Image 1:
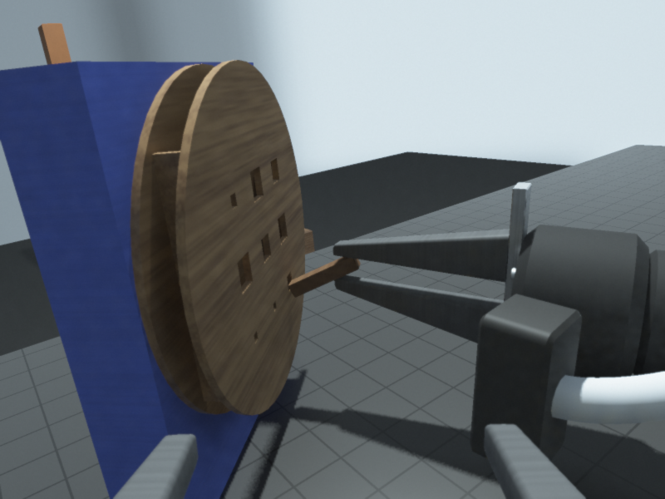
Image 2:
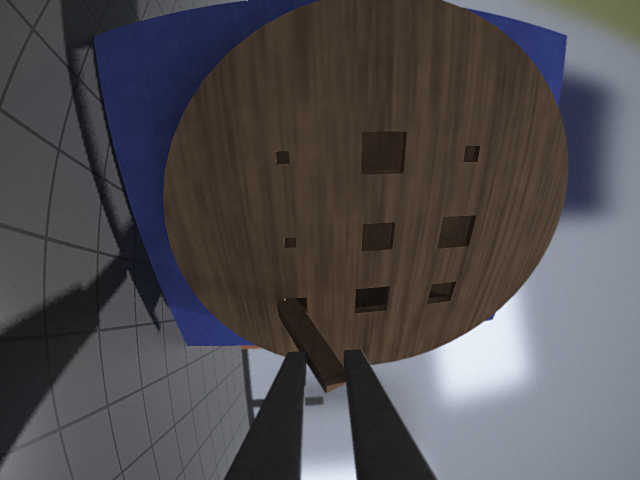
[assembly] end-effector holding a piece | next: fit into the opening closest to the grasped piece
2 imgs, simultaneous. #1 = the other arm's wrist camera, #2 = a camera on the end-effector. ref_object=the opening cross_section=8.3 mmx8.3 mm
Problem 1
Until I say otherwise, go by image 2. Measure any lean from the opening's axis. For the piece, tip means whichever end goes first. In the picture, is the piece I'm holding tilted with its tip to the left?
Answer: Yes
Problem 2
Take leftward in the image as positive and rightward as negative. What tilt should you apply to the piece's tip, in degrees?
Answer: -23.2°
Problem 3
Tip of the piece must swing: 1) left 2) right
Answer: 2
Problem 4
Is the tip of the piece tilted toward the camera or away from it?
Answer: away
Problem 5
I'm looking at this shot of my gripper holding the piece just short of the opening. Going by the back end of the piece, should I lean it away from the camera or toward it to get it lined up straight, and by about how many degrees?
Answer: Away from the camera, 2.6°
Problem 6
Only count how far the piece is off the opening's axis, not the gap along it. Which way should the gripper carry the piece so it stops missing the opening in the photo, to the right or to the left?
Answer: It should carry it to the right.
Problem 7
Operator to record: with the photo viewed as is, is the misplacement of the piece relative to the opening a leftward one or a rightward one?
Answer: Leftward
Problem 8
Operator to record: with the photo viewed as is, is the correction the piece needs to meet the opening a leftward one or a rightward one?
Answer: Rightward
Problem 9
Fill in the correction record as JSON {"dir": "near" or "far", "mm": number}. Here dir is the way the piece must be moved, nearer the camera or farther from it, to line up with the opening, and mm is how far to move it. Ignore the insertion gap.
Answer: {"dir": "far", "mm": 1}
